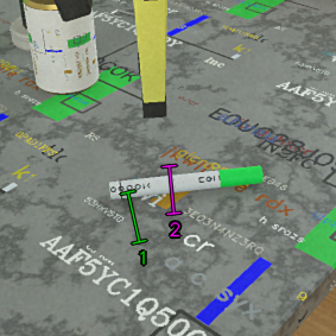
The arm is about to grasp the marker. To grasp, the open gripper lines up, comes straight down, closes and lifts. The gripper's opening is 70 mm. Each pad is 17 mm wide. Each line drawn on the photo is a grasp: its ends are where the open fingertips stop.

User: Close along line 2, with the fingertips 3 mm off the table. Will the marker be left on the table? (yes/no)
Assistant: no
